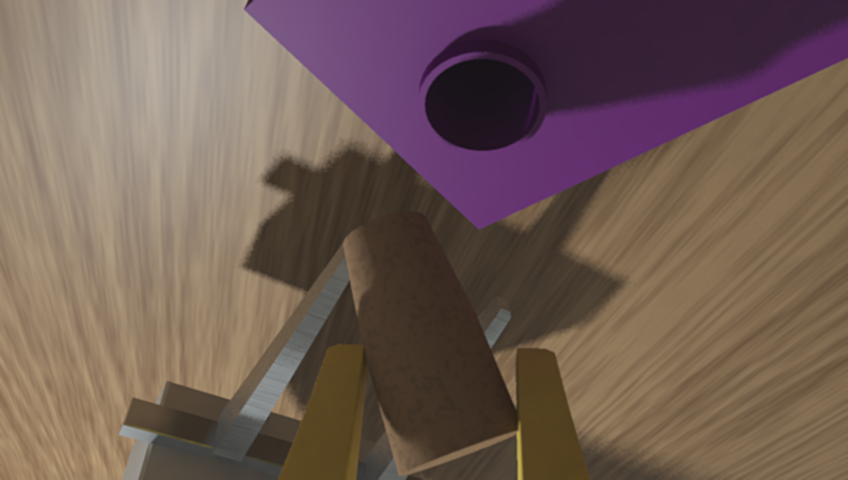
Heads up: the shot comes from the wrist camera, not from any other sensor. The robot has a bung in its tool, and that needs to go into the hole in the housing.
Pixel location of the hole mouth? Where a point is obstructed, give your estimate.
(481, 107)
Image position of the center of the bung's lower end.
(385, 233)
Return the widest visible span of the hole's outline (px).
115
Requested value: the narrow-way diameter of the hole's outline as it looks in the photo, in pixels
92
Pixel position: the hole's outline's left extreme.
(424, 101)
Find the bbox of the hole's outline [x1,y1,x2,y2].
[424, 58, 539, 151]
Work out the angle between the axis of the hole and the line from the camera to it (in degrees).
38.1
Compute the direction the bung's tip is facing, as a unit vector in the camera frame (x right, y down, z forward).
[-0.33, -0.88, 0.33]
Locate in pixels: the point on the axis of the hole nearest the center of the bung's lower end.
(478, 180)
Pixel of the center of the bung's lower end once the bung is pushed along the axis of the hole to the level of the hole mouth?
(396, 161)
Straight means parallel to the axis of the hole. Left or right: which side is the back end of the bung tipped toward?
Right
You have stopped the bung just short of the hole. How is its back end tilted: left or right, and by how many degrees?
Right, 24.6°
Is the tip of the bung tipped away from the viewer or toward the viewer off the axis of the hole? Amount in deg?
18.4° toward
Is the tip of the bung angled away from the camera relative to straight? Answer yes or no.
no
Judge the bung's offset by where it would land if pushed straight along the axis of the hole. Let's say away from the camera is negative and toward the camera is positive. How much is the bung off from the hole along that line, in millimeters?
-16.6 mm
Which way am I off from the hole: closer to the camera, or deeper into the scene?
Deeper into the scene.
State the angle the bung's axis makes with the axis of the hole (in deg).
30.4
